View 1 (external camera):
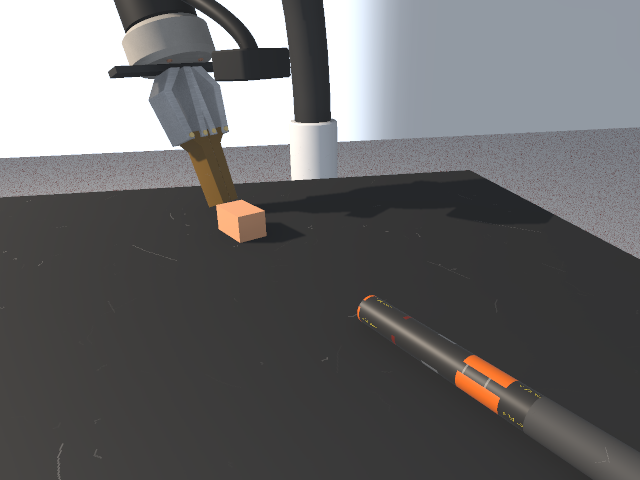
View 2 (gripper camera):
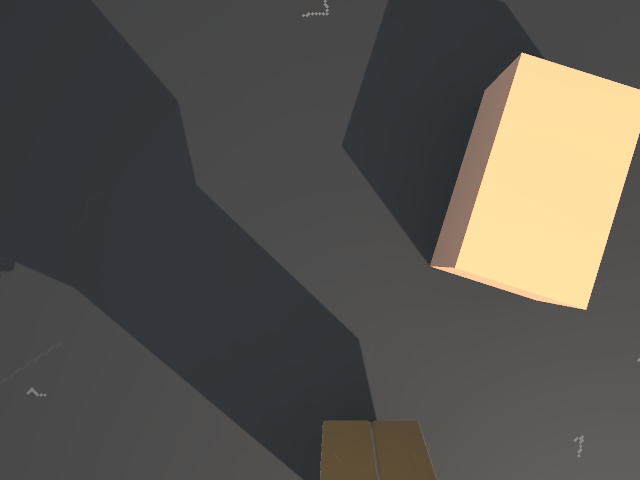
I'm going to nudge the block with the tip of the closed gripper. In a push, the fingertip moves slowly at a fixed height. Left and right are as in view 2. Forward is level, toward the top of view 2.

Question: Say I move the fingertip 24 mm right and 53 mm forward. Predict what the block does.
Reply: It slides, and turns clockwise by about 10° (seen from above).

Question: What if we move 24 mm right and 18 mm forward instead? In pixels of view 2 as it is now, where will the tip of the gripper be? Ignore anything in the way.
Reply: (488, 376)
